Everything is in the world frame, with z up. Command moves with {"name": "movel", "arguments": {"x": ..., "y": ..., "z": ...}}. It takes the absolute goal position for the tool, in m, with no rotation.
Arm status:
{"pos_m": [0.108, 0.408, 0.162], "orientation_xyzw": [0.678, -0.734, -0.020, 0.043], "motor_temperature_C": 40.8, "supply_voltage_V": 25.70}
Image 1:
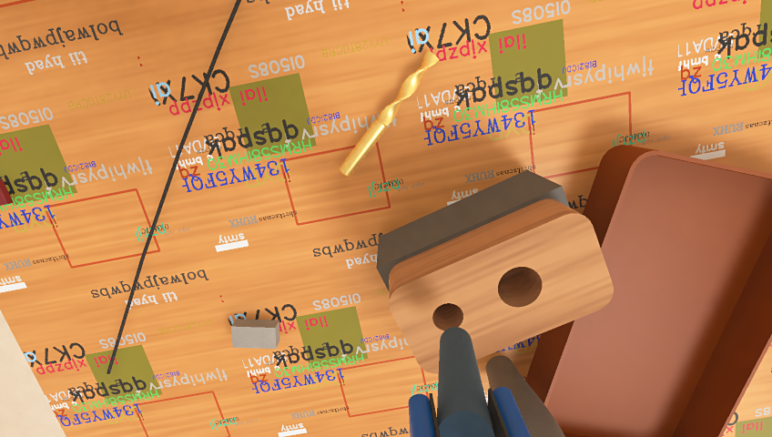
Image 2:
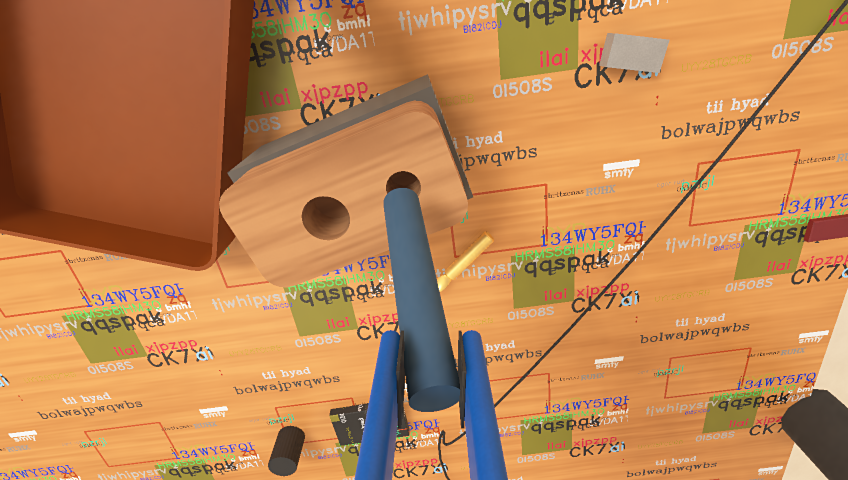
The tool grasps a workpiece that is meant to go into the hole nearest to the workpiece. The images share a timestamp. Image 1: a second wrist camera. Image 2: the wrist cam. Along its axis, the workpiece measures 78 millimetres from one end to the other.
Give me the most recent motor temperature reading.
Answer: 40.8 C
